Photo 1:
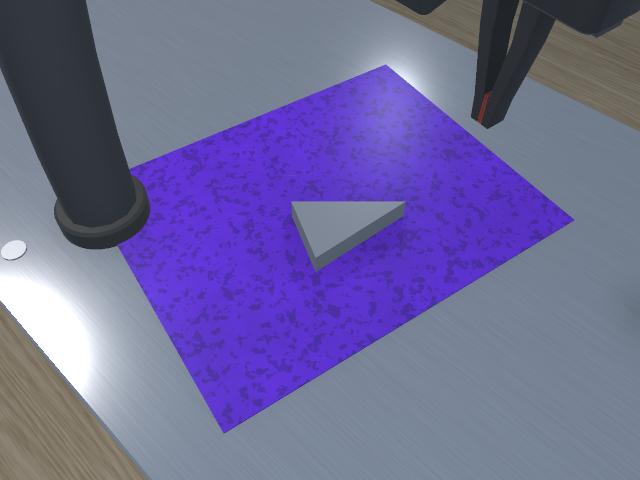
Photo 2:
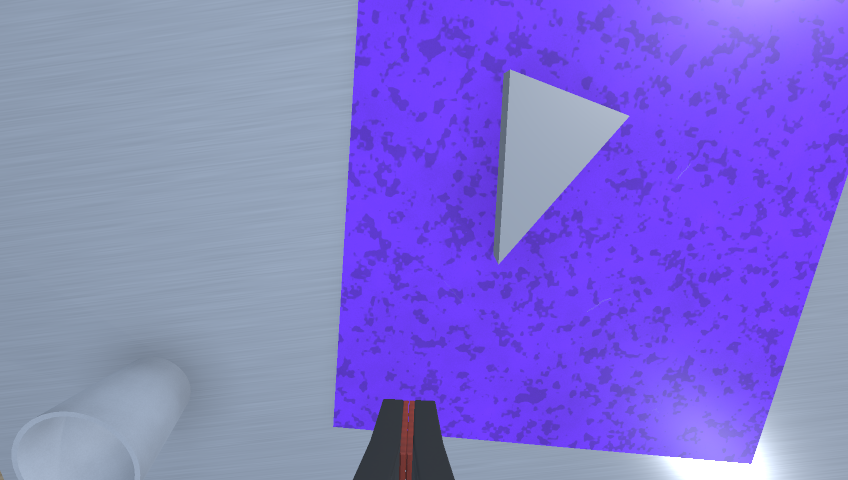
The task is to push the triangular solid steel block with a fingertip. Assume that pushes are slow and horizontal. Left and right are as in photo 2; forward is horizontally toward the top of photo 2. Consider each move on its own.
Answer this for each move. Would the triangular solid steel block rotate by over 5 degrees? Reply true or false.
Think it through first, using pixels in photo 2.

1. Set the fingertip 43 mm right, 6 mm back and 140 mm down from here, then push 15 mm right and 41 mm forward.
Center of mass: [540, 152]
Path: [481, 293] to [506, 232]
The line of the push goes through the center of mass.
That leaves almost no lever to turn it.
Answer: false

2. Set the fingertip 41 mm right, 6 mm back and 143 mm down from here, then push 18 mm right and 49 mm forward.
Center of mass: [540, 152]
Path: [479, 291] to [510, 218]
The line of the push goes through the center of mass.
That leaves almost no lever to turn it.
Answer: false
